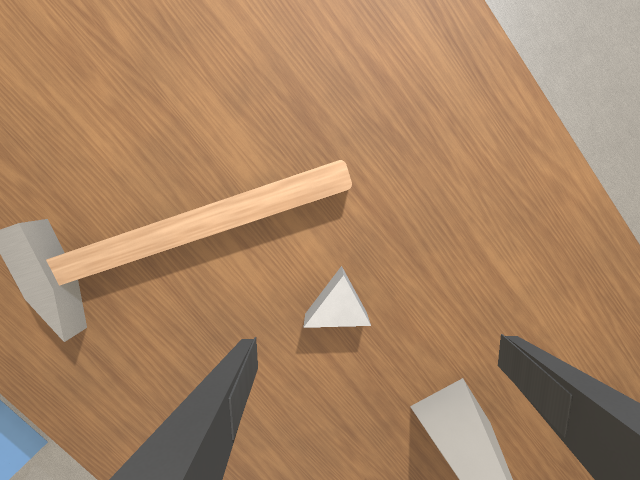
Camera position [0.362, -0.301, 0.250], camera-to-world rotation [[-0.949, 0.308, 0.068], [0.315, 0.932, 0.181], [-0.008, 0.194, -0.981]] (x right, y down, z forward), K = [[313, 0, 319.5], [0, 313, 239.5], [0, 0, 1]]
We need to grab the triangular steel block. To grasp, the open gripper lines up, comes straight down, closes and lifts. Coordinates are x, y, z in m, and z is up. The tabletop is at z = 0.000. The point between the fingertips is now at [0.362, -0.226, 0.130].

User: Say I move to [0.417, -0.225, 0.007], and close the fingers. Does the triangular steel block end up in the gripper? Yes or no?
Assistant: No
